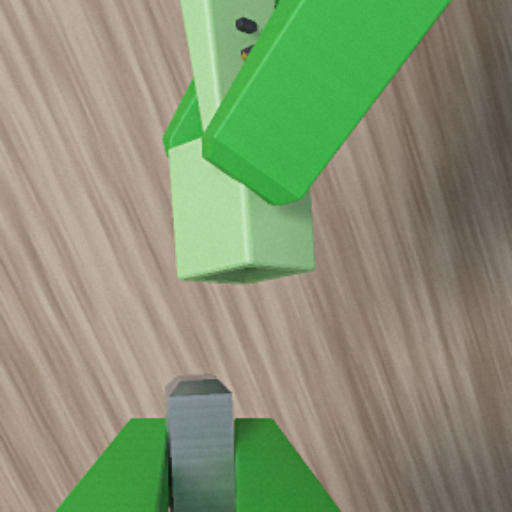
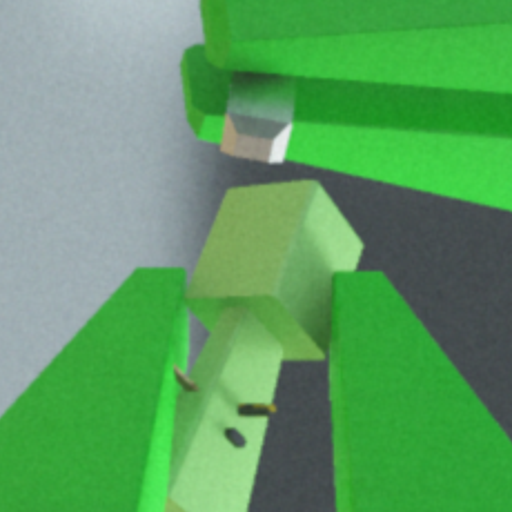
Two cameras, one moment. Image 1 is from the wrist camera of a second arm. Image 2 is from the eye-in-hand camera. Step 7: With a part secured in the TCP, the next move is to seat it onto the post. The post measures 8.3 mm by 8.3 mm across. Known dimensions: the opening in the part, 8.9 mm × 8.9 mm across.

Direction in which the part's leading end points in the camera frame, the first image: [0.07, 1.00, 0.03]
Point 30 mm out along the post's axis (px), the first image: [188, 140]
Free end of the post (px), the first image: [196, 377]
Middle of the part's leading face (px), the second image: [295, 216]
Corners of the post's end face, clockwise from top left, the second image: [237, 133], [274, 140], [269, 162], [233, 155]
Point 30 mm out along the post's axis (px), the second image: [223, 356]
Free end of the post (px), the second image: [253, 148]
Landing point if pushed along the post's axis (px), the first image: [249, 381]
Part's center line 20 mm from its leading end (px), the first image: [235, 113]
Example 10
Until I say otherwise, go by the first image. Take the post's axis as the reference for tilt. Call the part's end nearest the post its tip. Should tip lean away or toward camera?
away
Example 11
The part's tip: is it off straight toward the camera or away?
Toward, by 11°.
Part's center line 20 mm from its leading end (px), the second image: [242, 359]
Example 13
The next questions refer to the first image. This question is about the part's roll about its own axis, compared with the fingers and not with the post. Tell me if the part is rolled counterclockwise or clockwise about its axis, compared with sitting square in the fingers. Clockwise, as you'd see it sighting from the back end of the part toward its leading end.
Counterclockwise
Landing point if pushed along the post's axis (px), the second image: [306, 127]
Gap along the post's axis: 13.3 mm
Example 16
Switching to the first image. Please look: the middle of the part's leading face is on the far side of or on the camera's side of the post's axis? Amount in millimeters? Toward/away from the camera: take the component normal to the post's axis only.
Camera's side, 5.1 mm
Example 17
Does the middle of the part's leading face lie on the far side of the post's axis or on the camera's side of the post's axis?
Camera's side
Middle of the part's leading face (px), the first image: [246, 275]
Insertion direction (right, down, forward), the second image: [0.10, -0.87, 0.49]
